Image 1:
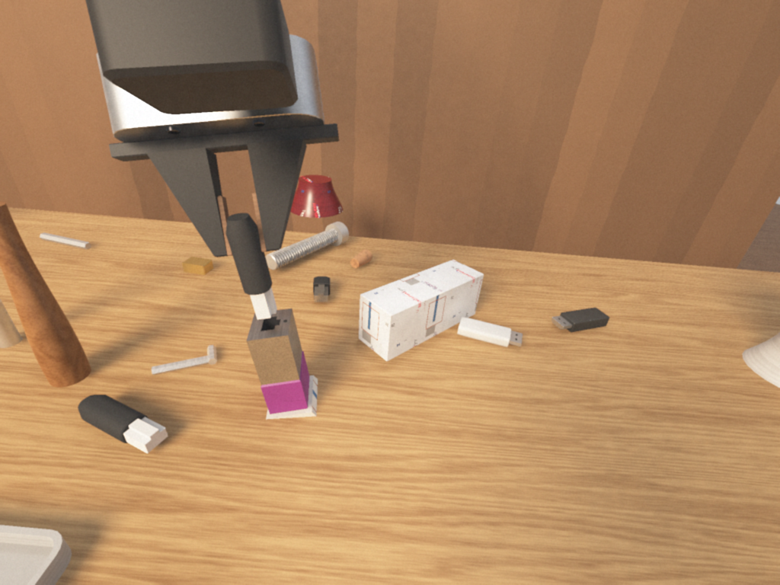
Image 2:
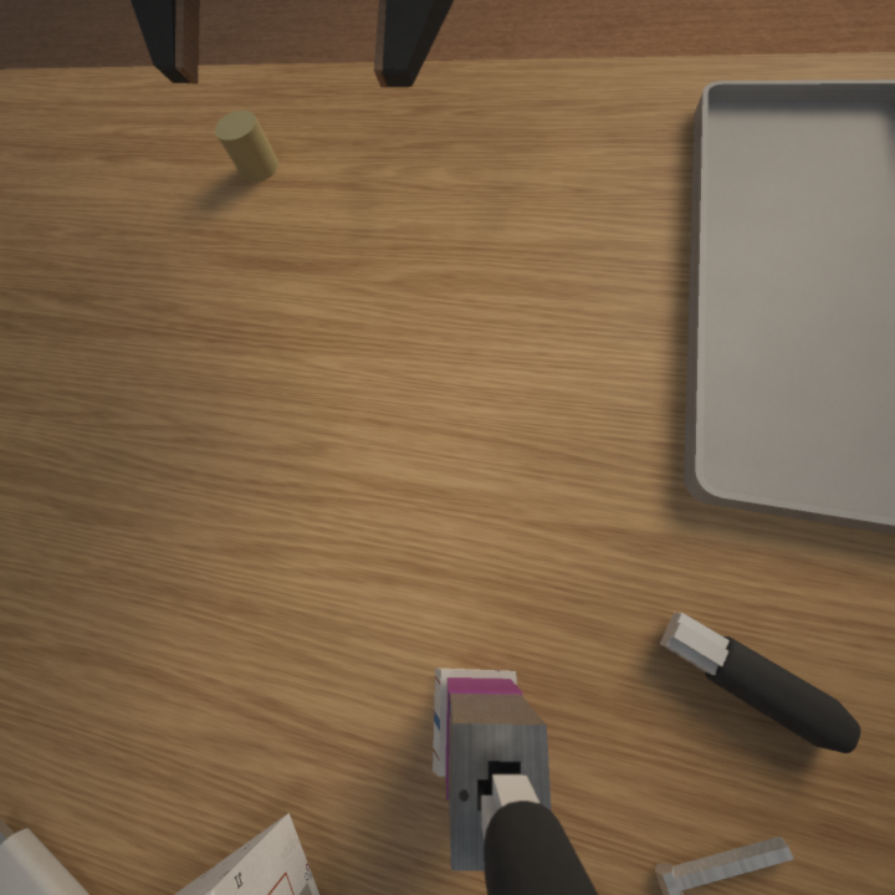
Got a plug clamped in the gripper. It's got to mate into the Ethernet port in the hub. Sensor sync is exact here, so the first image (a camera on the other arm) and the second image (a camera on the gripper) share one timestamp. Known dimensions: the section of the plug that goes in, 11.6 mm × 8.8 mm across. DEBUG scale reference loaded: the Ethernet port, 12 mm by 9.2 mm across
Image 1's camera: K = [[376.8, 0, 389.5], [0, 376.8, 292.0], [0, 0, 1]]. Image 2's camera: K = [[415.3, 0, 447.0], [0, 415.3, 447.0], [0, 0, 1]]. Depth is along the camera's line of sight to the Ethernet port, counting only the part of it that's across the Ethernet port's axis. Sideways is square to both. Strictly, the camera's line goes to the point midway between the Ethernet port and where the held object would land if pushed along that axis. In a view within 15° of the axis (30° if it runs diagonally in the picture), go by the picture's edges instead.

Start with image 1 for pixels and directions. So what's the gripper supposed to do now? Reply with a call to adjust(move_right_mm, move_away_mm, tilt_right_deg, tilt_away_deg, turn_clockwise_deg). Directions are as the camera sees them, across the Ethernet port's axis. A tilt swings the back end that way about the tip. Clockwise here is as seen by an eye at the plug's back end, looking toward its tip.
adjust(0.0, 0.2, 0, 0, 0)

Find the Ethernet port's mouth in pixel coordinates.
(269, 323)

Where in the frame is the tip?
(265, 312)

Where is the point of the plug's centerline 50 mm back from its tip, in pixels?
(239, 220)

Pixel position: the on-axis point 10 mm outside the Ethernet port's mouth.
(264, 307)

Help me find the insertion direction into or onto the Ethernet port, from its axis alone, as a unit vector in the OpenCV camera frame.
[0.07, 0.85, 0.52]

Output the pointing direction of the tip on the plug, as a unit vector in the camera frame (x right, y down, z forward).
[0.07, 0.85, 0.52]

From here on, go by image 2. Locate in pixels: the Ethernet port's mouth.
(504, 795)

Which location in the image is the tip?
(510, 811)

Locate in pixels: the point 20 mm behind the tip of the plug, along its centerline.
(531, 876)

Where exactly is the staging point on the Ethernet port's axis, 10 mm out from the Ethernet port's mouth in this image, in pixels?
(512, 819)

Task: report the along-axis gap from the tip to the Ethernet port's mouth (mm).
7 mm

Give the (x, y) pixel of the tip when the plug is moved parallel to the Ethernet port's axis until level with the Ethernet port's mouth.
(504, 794)

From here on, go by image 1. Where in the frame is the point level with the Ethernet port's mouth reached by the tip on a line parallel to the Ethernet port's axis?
(269, 323)
